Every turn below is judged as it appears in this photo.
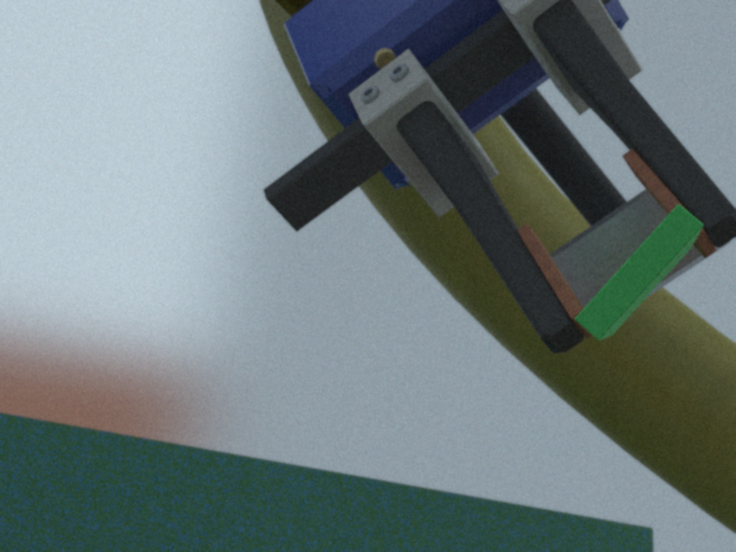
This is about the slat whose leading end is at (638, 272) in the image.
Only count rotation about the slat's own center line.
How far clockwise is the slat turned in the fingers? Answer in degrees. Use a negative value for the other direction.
-14
